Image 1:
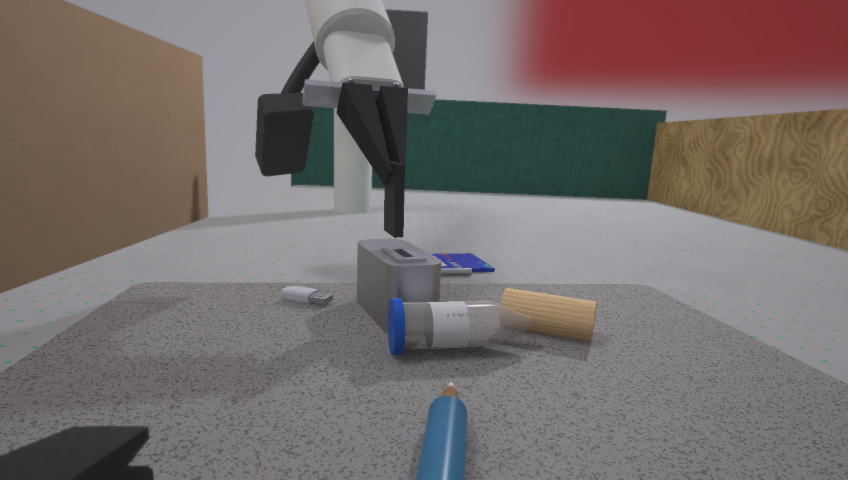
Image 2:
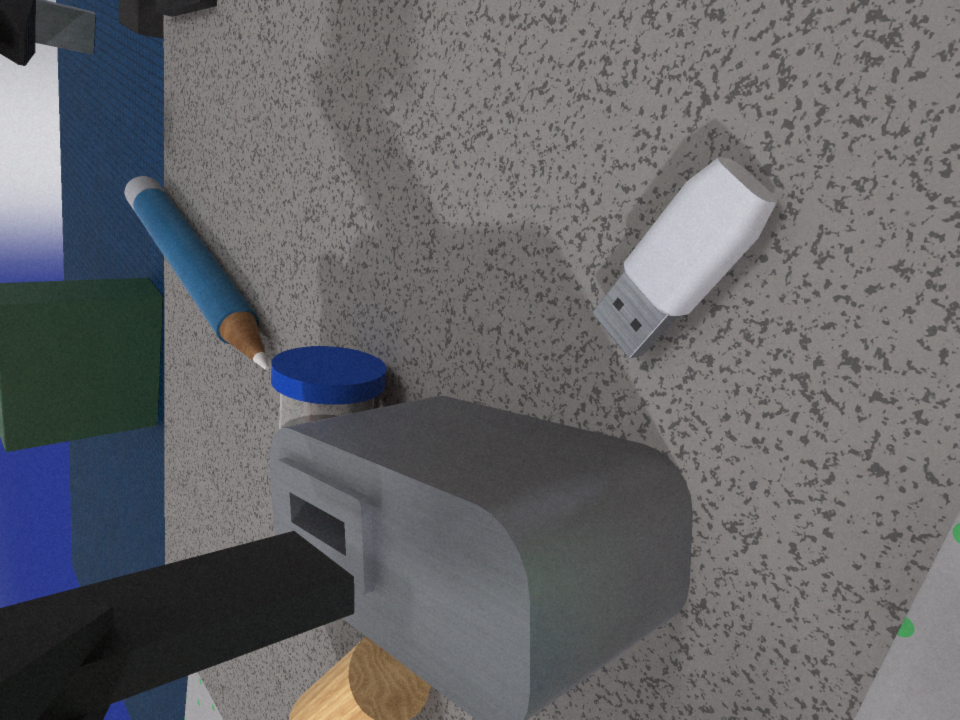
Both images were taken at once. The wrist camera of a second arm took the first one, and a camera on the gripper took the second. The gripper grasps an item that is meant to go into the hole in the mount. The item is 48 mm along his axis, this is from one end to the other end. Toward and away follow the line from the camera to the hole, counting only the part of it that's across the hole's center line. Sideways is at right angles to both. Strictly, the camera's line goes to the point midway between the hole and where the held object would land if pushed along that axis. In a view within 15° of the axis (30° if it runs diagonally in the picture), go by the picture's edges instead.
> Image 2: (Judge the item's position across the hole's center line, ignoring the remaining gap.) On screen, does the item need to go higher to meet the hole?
Yes
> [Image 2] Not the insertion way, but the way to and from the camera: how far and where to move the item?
16.9 mm farther from the camera
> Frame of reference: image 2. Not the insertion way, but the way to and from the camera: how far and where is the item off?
16.9 mm too close to the camera
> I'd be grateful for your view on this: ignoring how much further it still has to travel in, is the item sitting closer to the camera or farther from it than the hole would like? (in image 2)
closer
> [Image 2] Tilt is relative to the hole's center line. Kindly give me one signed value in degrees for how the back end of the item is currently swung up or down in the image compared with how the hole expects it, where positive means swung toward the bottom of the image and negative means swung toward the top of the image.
-3°
